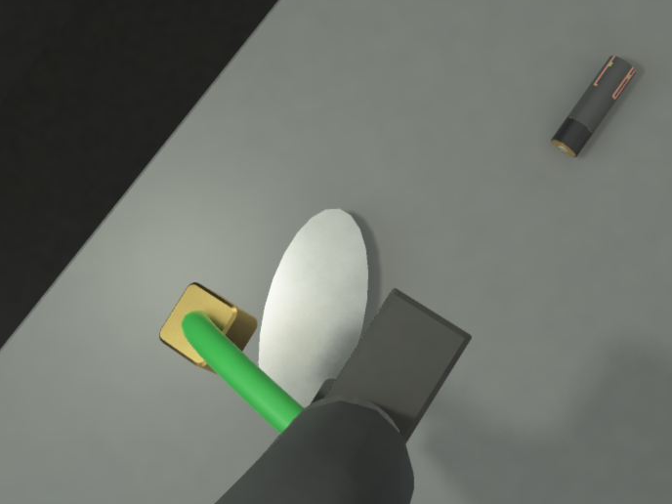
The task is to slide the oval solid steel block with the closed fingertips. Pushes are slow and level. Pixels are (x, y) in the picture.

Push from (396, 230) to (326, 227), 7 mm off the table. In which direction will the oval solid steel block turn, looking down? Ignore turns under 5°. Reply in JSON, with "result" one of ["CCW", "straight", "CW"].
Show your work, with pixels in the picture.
In the picture, it goes mostly left.
The center of mass is at (314, 317).
The push's line passes above the center of mass.
Pushing left, above the center of mass, turns it counterclockwise.
Answer: {"result": "CCW"}
